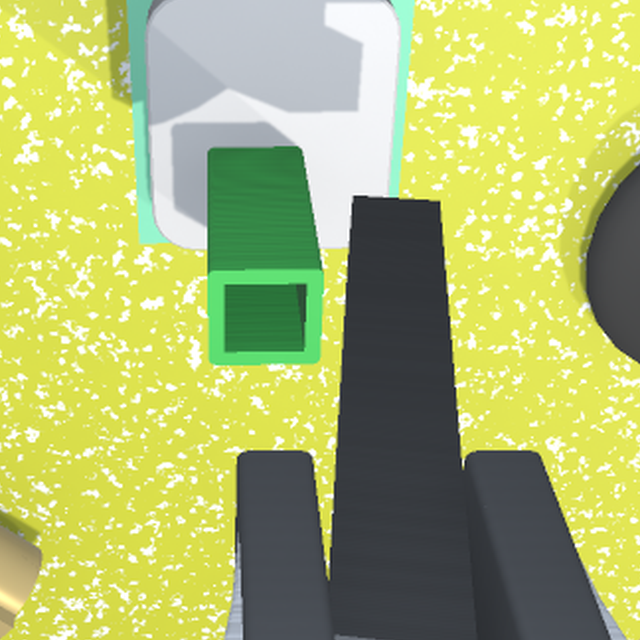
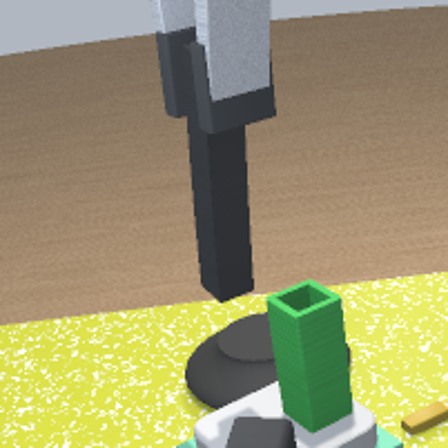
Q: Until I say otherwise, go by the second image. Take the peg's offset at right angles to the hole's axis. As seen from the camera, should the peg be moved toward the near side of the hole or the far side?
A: near

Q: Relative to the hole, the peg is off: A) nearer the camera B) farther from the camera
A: B

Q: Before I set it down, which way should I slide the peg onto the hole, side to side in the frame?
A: Right

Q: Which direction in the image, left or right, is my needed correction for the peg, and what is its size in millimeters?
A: Right, 27.5 mm

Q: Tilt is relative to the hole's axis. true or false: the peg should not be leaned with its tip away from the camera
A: true

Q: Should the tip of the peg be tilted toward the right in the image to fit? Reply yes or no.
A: yes

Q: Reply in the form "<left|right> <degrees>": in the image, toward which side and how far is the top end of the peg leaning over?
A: right 4
